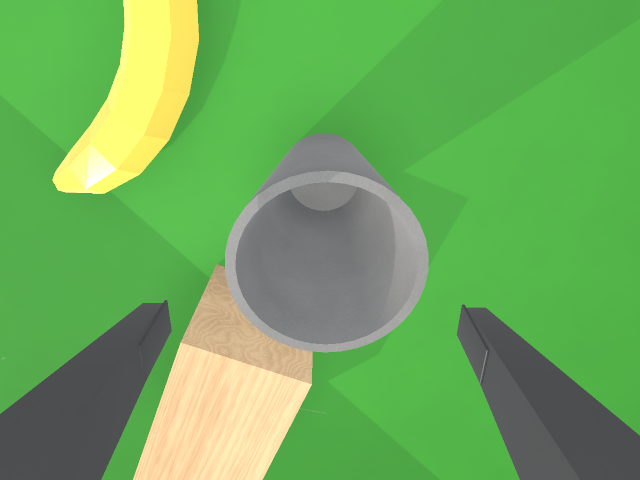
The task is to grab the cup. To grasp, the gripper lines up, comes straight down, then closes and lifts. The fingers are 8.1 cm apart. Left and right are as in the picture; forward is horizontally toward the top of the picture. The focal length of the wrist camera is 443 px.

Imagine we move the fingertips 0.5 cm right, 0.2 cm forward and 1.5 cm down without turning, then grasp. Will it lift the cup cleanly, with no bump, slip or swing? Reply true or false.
false
